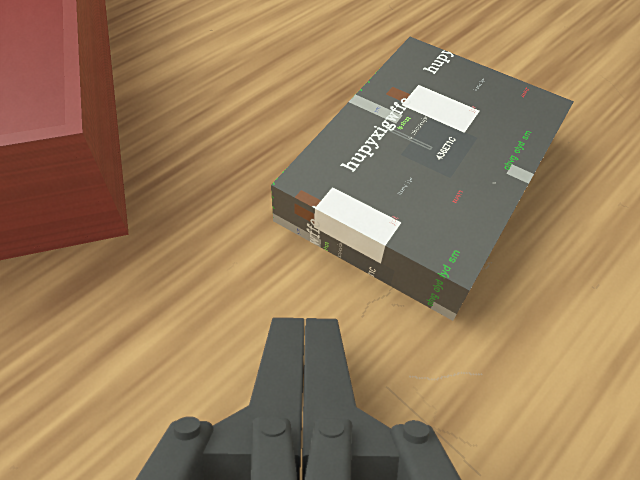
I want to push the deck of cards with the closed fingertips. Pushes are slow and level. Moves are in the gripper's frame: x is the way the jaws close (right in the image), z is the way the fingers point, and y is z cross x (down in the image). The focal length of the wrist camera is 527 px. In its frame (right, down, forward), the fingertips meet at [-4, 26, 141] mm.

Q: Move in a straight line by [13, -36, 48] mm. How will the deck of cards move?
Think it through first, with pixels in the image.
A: The push goes from [304, 338] to [348, 171].
In the image, it goes mostly up.
The center of mass is at [428, 159].
The push's line passes left of the center of mass.
Pushing up, left of the center of mass, turns it clockwise.
Answer: It slides, and turns clockwise by about 20° (seen from above).
